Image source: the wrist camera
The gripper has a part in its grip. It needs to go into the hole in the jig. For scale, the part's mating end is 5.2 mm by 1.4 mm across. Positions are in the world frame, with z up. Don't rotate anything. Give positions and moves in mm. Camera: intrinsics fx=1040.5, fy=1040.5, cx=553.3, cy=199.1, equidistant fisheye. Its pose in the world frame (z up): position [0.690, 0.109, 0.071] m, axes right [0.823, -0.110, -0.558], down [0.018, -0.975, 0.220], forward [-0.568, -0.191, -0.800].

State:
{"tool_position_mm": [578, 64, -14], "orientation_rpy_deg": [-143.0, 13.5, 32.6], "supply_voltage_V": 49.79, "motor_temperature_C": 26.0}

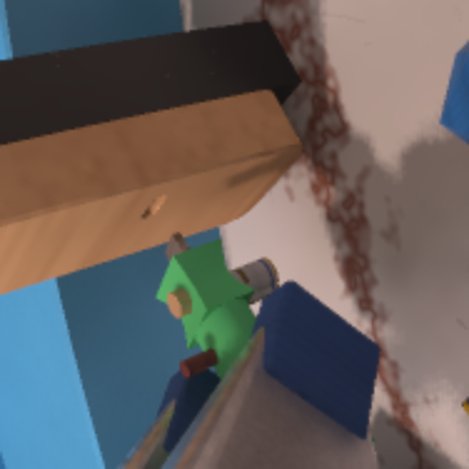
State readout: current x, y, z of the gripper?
[578, 64, -14]
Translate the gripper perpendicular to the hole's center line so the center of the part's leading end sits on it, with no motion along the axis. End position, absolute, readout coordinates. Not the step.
[580, 65, -12]
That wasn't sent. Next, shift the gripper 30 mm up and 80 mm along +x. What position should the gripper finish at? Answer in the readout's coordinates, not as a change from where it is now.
[658, 64, 16]
